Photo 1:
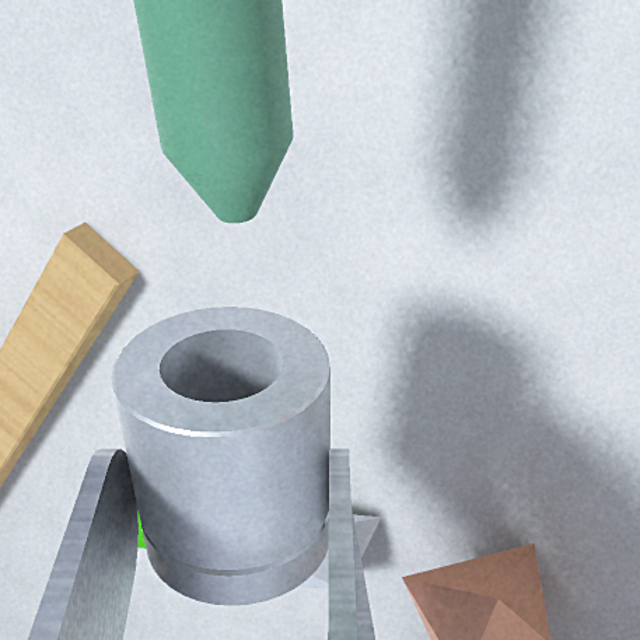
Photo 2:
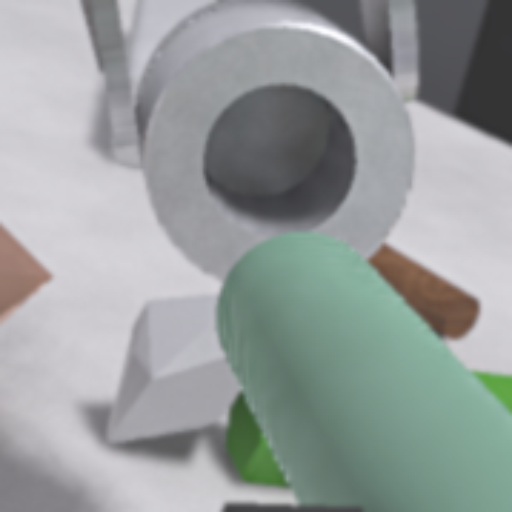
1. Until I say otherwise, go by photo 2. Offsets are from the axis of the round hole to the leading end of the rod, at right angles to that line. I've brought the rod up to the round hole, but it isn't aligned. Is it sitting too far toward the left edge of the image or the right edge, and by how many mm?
The left edge, 1.0 mm
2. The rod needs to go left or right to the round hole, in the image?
Right
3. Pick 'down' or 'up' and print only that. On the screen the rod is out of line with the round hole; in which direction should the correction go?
up
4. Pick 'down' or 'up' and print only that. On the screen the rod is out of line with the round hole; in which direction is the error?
down
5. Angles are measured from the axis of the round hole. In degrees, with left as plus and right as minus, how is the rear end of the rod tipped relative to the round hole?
-2.9°
